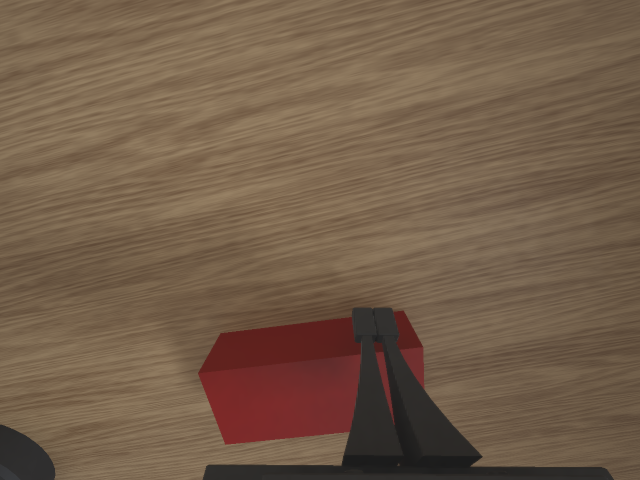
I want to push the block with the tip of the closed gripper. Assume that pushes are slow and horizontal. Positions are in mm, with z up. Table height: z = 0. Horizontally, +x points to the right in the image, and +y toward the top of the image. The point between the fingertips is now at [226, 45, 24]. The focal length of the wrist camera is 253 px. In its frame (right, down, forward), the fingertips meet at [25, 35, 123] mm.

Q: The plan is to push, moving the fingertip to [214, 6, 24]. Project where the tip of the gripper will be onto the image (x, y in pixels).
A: [344, 375]

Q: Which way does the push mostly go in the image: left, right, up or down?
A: down

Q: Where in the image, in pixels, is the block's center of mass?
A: [316, 376]

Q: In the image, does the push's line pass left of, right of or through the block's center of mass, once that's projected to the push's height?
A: Right of it

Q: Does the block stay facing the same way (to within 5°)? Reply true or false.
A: false

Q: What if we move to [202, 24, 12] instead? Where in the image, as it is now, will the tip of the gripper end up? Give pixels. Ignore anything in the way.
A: [322, 332]

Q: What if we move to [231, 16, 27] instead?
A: [378, 363]

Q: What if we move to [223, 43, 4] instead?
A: [359, 294]
